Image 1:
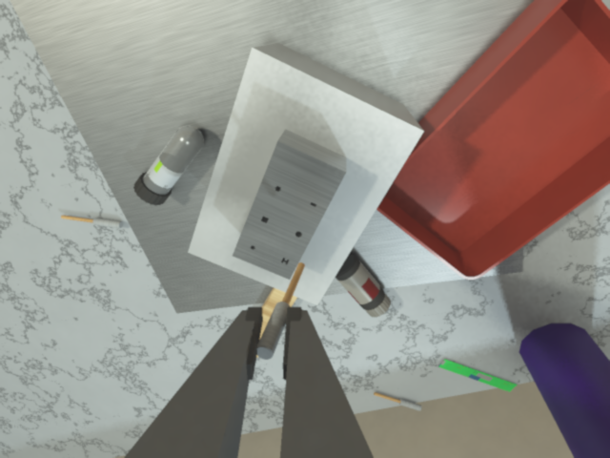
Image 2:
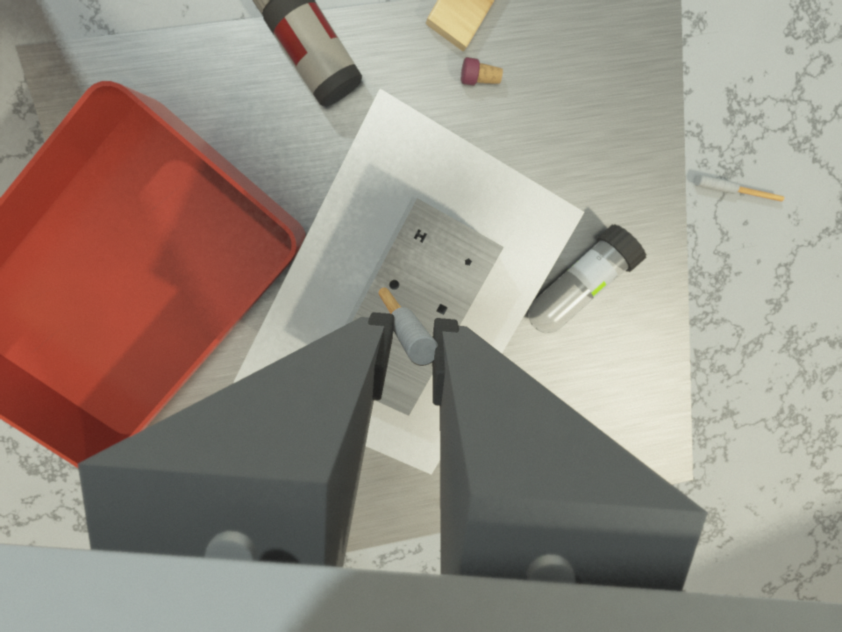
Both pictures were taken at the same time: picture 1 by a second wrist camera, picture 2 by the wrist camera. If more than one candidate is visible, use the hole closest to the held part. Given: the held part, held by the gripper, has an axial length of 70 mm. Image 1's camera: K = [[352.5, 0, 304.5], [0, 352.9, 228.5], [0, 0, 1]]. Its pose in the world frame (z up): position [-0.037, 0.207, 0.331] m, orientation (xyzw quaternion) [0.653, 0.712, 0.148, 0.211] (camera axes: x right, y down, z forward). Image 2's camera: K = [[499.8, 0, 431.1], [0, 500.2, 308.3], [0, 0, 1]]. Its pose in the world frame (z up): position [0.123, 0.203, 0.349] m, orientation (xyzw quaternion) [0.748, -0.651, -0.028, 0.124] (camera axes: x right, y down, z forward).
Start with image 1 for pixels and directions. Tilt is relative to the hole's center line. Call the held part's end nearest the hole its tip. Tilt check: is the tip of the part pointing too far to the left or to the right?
right
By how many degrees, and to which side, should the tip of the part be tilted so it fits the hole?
7.0° to the left
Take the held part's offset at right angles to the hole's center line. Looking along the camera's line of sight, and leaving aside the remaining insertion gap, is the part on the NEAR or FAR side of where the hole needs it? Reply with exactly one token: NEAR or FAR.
FAR
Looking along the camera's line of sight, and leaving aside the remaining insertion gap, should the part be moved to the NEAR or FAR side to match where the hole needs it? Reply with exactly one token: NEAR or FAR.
NEAR
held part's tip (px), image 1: [301, 265]
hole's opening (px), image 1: [298, 234]
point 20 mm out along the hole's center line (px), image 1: [294, 250]
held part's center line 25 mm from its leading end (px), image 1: [290, 290]
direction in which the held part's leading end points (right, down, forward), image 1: [0.23, -0.46, 0.86]
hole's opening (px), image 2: [394, 284]
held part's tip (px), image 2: [383, 292]
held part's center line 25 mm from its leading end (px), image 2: [394, 308]
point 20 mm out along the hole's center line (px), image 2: [396, 293]
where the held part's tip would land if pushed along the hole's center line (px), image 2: [381, 278]
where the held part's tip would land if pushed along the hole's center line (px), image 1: [307, 237]
